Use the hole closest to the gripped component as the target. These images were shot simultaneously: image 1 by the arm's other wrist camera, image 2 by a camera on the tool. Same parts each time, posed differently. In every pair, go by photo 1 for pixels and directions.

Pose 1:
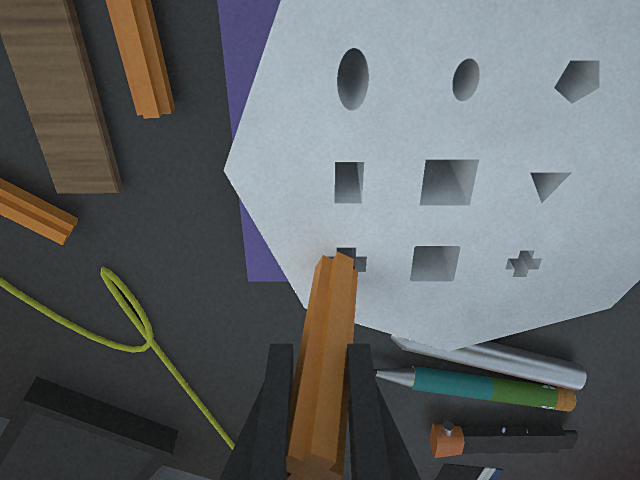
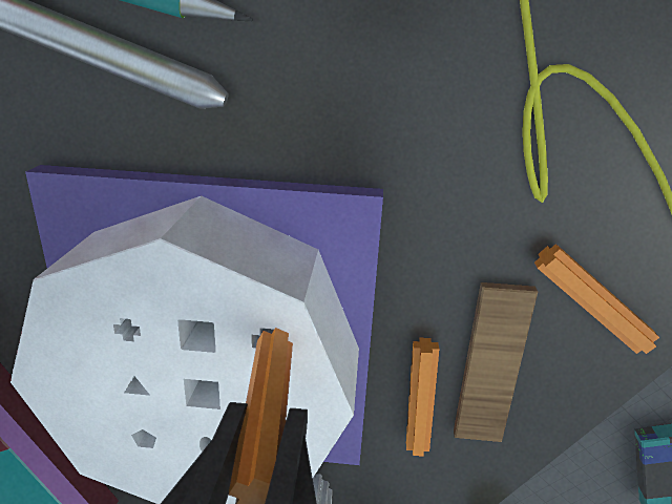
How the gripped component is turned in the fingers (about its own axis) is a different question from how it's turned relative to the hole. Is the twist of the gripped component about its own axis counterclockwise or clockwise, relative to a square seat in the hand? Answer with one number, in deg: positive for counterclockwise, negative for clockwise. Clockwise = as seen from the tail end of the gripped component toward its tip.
-26.2

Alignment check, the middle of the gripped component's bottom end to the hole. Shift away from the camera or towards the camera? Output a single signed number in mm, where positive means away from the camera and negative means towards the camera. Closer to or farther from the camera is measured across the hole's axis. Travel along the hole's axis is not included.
-0.8

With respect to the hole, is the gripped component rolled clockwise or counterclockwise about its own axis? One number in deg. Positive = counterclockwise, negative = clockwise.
-26.1
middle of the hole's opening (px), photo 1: (345, 264)
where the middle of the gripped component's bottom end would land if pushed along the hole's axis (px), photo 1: (336, 267)

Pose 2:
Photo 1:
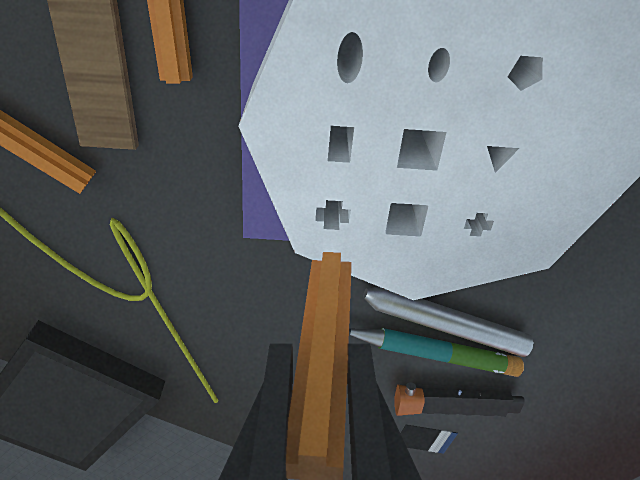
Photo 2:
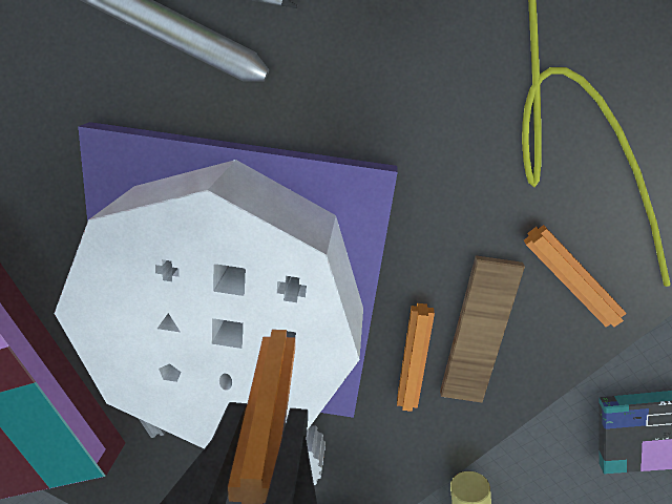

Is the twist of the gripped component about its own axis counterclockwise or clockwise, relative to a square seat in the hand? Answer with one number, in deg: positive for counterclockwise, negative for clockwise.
0.0

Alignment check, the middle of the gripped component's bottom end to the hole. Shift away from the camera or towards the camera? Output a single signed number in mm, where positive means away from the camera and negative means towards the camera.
2.5

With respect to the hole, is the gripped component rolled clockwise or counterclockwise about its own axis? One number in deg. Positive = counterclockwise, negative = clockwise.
4.4
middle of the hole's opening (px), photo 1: (332, 215)
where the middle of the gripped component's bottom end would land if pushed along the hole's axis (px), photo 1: (329, 208)

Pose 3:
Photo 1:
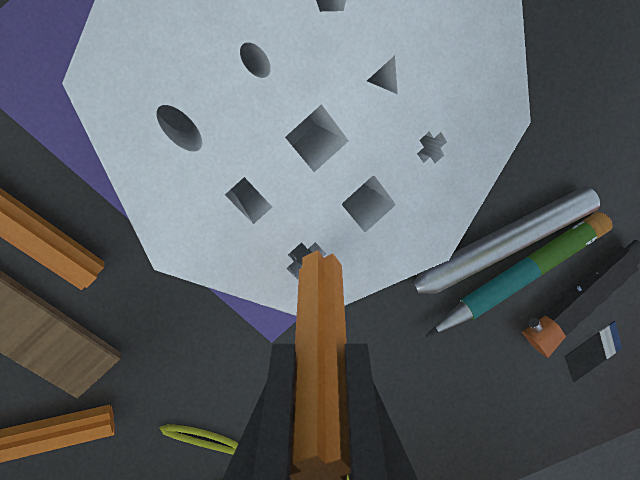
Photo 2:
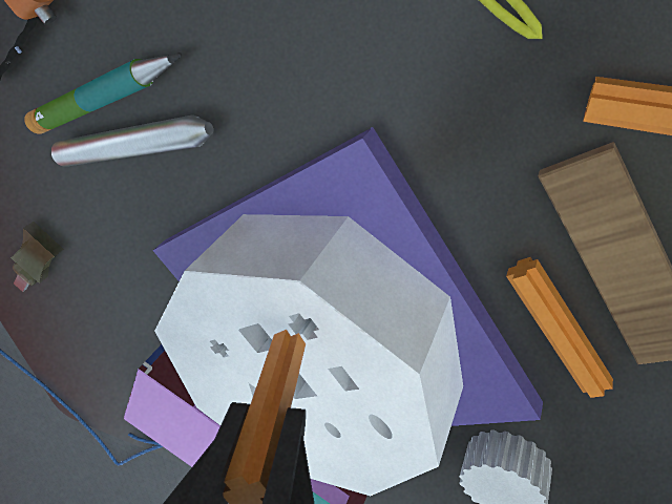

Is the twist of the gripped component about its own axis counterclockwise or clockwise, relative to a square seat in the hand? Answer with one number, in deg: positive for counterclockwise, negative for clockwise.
30.6

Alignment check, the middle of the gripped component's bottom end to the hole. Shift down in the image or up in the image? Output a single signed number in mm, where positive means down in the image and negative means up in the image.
1.2

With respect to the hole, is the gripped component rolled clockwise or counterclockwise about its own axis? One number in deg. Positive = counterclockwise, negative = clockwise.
-5.6
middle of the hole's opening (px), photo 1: (306, 261)
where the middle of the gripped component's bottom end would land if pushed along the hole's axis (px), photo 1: (311, 256)

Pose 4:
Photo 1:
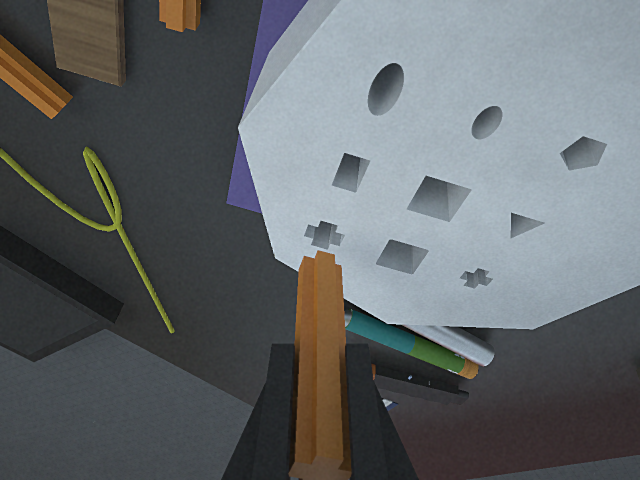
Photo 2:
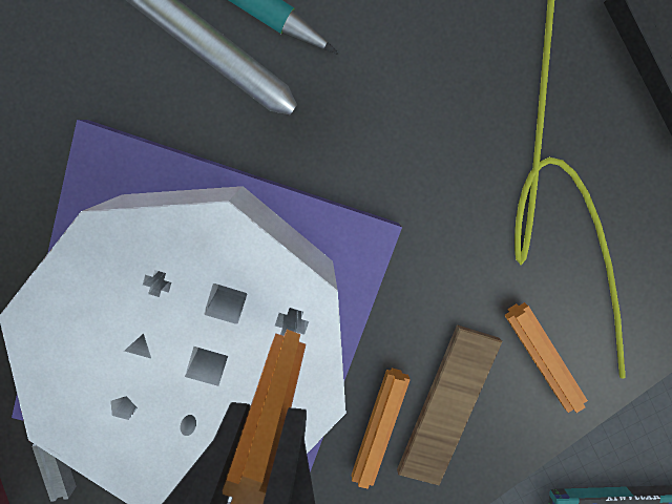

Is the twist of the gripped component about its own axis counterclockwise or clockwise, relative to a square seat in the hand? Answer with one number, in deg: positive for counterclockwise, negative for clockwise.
-18.1

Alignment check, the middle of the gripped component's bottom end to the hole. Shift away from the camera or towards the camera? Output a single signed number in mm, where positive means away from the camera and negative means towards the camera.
1.6

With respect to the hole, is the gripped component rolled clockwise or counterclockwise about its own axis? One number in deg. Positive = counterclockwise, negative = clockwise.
-2.0
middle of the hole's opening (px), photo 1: (324, 235)
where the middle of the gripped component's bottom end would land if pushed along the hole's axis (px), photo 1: (326, 231)

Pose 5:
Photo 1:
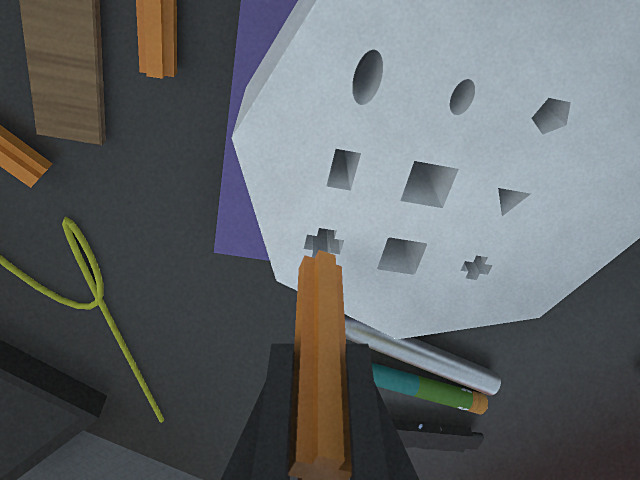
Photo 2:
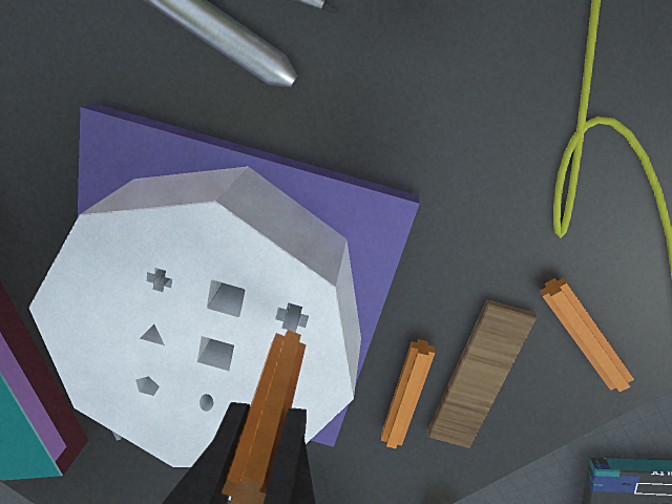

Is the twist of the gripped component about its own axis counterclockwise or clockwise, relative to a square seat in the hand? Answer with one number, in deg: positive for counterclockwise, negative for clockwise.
-20.5

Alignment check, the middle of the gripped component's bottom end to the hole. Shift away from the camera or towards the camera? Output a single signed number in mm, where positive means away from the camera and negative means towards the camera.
1.7

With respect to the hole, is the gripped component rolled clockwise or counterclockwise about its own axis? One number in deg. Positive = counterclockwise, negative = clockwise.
-8.6
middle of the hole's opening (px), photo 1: (323, 244)
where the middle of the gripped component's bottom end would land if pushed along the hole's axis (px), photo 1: (318, 239)
